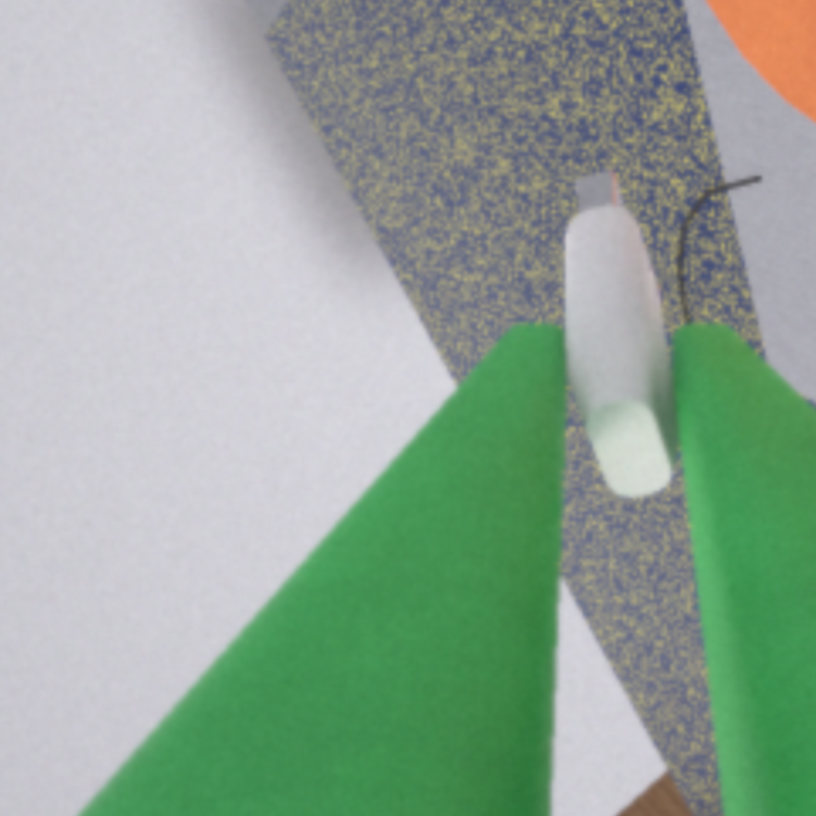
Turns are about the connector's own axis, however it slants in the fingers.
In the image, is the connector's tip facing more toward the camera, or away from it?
Away
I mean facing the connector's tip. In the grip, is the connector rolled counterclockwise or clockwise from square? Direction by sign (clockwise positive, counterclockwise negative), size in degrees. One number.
16.7
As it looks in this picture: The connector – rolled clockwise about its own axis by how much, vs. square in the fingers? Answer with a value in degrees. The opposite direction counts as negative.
-16.7
